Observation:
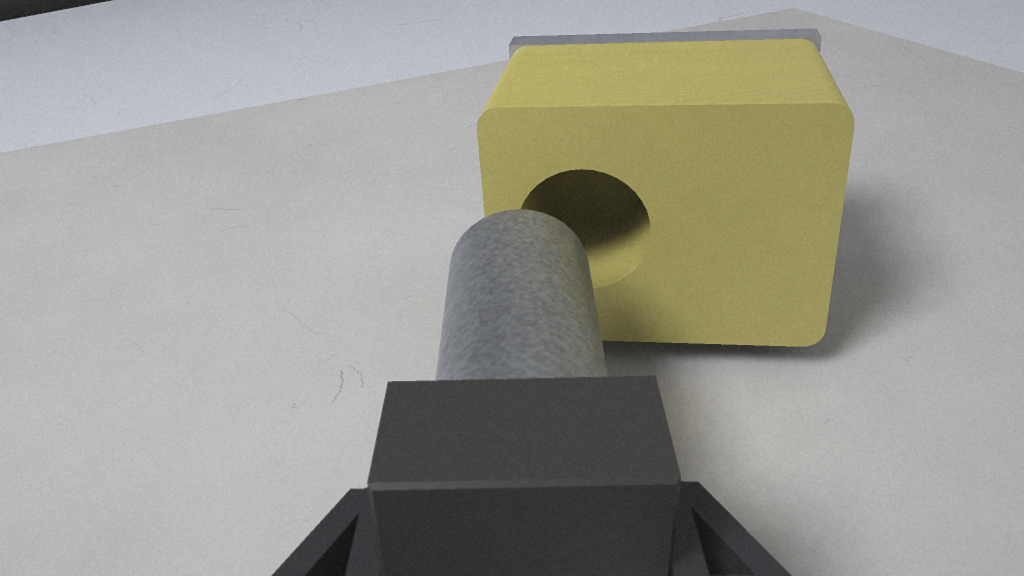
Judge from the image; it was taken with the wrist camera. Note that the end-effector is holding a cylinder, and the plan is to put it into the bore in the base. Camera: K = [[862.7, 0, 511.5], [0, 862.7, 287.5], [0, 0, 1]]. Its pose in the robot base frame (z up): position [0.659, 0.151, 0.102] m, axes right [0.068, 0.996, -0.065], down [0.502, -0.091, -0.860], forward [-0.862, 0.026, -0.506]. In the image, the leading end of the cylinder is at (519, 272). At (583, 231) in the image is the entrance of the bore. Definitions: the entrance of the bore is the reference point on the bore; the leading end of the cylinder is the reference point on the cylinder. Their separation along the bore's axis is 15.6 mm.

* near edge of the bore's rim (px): (598, 171)
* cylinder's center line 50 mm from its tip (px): (523, 475)
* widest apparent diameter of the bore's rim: 133 px
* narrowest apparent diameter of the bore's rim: 118 px
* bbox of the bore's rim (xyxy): [517, 169, 650, 288]
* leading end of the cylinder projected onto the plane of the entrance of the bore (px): (531, 231)

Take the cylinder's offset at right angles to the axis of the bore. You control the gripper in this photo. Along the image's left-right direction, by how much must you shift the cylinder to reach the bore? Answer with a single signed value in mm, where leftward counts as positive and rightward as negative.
-9.3 mm

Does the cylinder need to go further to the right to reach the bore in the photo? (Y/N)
Y

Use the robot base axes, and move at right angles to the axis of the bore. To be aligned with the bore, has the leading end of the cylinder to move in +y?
yes

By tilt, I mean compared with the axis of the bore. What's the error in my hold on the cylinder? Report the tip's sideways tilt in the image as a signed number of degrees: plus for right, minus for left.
-9°

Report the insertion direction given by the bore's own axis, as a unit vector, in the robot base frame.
[-0.98, 0.22, 0.00]

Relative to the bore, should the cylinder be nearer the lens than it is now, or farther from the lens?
Nearer

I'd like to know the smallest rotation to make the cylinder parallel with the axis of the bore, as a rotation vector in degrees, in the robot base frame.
[0, 0, -9]

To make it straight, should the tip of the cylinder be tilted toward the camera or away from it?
The tip should be tilted 3° toward the camera.

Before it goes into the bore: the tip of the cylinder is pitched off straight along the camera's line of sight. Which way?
Away from the lens
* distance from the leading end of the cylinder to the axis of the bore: 9.6 mm
